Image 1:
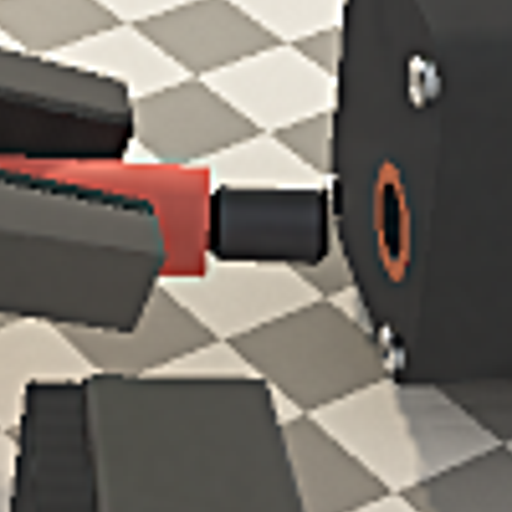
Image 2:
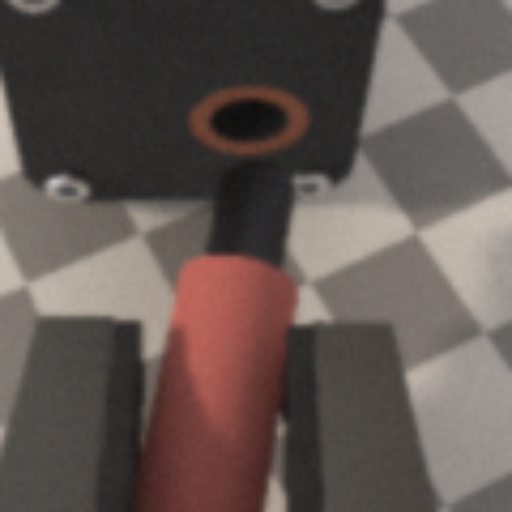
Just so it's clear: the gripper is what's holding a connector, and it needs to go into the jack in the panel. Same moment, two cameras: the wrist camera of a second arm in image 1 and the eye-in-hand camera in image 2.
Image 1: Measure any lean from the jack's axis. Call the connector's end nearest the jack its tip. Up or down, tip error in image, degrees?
Down 7°
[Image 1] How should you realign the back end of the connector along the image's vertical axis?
Tilt it down
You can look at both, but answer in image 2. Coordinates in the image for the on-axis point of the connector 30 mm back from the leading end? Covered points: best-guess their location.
(213, 425)
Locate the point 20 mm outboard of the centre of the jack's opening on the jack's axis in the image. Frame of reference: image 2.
(256, 273)
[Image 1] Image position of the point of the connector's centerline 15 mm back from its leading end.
(199, 221)
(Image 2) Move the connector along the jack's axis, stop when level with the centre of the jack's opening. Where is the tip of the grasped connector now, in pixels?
(257, 119)
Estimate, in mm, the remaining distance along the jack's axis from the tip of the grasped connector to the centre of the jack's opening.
7.6 mm
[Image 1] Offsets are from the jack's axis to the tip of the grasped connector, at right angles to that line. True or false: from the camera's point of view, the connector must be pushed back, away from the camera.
True
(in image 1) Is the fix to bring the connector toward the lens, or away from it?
Away from the lens, 0.9 mm.
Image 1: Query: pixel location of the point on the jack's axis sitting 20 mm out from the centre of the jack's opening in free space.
(221, 231)
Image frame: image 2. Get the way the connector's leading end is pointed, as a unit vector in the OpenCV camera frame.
[0.17, -0.84, 0.52]
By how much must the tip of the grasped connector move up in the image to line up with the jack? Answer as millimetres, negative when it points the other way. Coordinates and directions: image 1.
+0.4
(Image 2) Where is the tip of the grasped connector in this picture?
(260, 175)
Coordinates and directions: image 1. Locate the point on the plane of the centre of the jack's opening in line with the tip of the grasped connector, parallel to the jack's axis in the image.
(394, 224)
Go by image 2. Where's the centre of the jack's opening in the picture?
(249, 121)
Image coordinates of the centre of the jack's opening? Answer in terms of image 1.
(391, 221)
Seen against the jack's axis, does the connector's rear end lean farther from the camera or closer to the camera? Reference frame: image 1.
farther
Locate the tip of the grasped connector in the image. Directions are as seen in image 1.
(329, 228)
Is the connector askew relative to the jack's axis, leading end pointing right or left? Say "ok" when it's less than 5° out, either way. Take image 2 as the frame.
right
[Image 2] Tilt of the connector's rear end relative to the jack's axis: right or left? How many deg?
left, 12°
